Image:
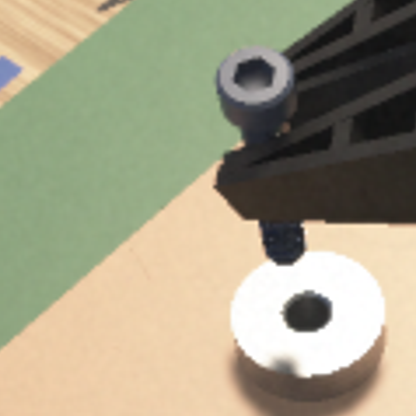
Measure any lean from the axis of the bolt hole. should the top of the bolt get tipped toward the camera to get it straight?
no

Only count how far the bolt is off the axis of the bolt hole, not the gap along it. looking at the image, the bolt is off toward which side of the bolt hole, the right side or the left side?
the left side
